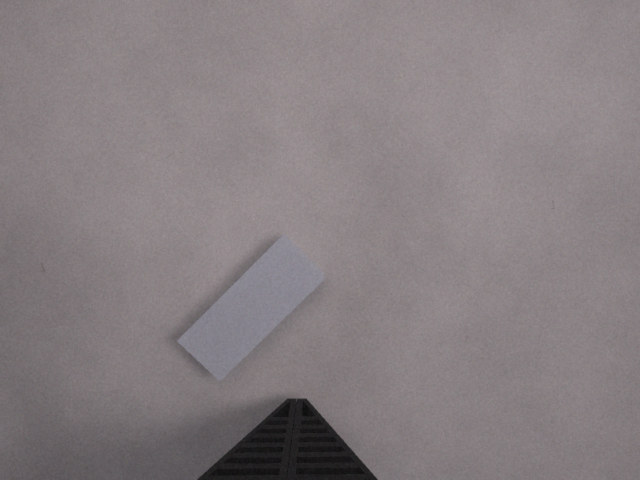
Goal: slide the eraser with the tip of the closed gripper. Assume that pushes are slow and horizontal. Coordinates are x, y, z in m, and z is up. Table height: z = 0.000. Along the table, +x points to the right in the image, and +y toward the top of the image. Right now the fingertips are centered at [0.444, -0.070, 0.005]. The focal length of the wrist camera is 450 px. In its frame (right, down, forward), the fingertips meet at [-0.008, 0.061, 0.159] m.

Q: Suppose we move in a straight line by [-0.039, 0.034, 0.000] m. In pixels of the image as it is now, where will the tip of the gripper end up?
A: [183, 317]

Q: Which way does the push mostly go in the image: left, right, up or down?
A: left

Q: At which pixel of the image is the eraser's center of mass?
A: [252, 306]

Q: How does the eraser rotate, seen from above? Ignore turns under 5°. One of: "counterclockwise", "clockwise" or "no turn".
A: clockwise
